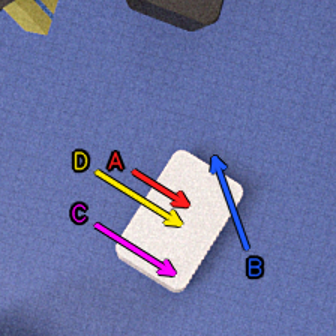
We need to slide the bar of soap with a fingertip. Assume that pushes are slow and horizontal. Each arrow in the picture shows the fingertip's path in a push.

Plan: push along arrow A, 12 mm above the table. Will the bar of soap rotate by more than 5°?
Yes.
